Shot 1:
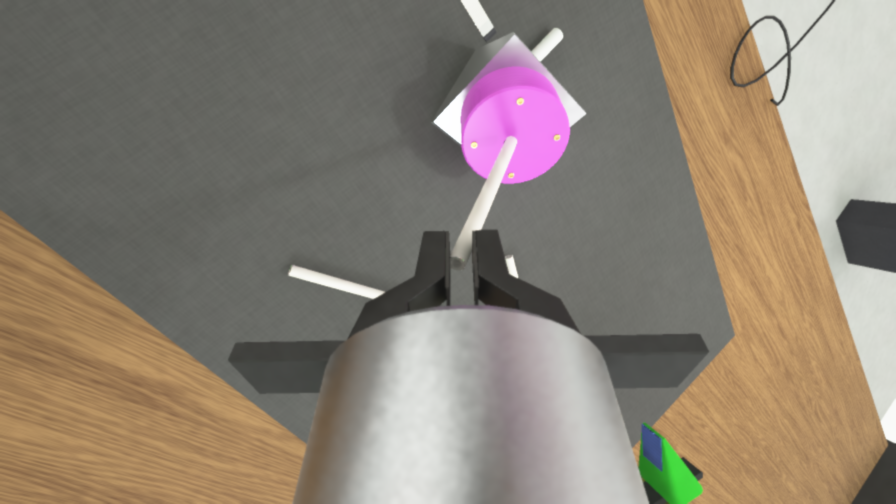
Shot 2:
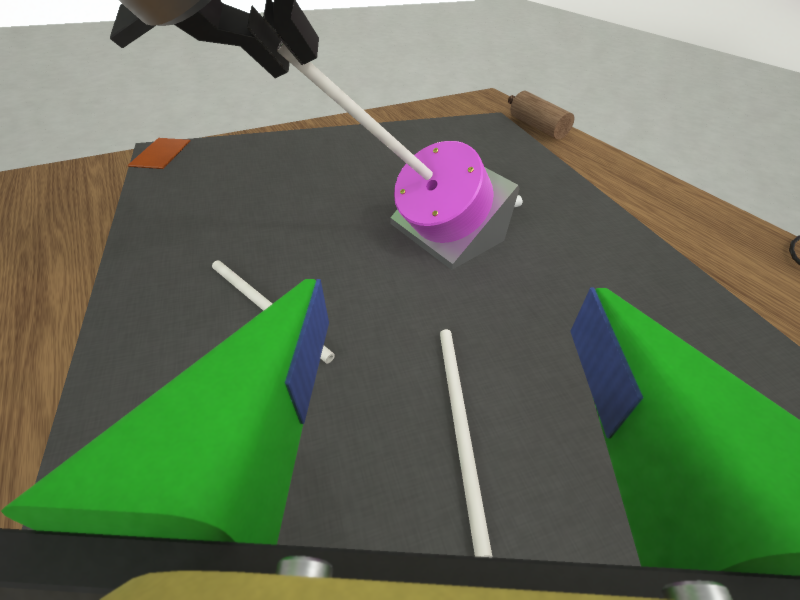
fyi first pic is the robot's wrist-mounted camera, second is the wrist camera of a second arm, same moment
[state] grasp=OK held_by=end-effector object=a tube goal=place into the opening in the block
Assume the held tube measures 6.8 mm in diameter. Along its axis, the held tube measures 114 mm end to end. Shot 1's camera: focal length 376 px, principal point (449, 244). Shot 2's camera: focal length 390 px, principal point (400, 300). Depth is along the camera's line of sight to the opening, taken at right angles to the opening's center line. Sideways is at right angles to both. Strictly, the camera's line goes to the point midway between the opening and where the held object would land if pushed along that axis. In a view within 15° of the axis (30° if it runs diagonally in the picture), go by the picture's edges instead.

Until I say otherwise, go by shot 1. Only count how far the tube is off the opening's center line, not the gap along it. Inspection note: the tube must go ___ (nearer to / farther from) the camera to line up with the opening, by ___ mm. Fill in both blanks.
Farther from, 4.3 mm

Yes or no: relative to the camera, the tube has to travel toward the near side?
No

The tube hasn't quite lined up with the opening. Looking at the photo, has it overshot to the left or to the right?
It has overshot to the right.

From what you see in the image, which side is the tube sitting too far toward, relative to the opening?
The right

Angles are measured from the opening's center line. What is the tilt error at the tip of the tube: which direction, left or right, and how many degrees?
Right, 14°

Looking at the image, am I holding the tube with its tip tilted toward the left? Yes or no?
No

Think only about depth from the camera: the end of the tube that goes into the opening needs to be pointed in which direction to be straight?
Toward the camera

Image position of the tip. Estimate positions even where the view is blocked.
(511, 141)

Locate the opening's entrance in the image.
(510, 143)

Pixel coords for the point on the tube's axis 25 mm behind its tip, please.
(503, 159)

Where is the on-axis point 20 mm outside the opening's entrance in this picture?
(514, 162)

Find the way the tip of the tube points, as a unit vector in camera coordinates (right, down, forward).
[0.30, -0.59, 0.75]

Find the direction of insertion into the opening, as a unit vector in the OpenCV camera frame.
[0.00, -0.71, 0.70]

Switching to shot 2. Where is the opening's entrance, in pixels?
(431, 185)

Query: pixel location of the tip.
(428, 175)

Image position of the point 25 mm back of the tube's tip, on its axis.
(403, 153)

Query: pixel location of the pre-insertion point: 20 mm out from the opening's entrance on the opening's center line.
(420, 168)

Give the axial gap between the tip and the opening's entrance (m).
0.0050

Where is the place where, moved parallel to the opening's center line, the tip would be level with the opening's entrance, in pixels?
(431, 179)

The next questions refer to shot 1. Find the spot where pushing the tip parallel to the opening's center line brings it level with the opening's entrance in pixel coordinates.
(510, 137)

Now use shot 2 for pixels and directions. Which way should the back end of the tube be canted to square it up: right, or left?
It should be canted right.

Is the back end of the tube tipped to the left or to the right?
left

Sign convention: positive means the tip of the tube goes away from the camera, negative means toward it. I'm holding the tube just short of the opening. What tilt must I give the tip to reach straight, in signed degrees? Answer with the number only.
15

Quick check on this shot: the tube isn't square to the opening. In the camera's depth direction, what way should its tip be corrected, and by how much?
Away from the camera, 15°

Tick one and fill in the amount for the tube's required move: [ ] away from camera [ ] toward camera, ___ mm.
Toward camera, 3.9 mm
